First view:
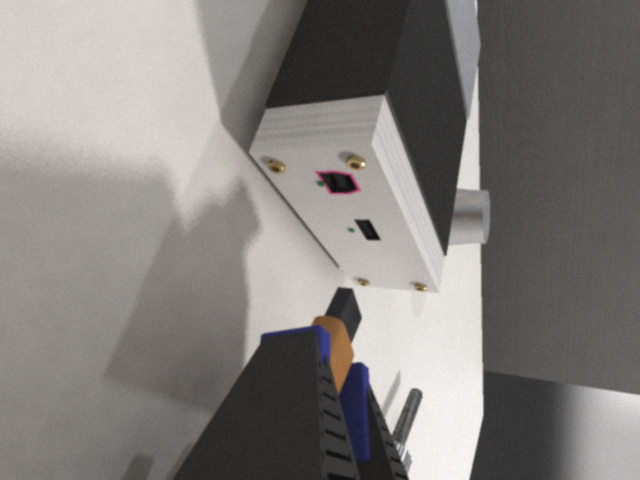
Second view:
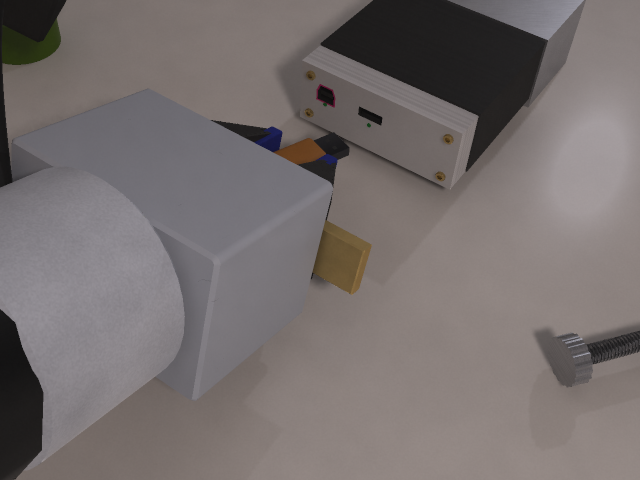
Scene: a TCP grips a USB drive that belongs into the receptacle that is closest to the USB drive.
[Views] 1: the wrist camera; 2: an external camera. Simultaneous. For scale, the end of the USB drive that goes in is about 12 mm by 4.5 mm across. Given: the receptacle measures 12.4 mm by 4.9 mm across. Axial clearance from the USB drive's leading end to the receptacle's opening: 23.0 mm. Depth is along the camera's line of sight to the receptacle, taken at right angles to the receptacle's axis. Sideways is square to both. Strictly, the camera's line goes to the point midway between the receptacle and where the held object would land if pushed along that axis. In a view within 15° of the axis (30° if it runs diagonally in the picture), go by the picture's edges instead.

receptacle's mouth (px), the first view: (367, 230)
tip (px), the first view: (350, 302)
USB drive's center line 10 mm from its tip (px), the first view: (337, 330)
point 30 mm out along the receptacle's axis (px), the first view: (344, 326)
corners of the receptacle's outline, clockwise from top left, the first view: (353, 219), (369, 219), (381, 240), (366, 240)
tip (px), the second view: (341, 143)
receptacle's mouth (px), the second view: (370, 116)
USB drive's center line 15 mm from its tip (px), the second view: (312, 155)
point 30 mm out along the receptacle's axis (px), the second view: (332, 152)
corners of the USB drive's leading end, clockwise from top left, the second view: (334, 131), (350, 147), (349, 155), (333, 139)
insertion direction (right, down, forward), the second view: [0.57, -0.60, 0.57]
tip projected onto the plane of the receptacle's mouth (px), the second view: (370, 116)
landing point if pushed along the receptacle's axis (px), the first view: (367, 230)

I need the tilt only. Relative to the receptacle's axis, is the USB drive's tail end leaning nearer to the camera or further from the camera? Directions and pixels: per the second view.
further

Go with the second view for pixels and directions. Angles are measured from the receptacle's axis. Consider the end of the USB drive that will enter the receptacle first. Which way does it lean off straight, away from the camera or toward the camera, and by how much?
Toward the camera, 11°

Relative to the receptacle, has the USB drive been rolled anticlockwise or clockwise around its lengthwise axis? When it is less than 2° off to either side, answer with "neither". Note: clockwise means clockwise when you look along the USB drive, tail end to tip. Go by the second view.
neither
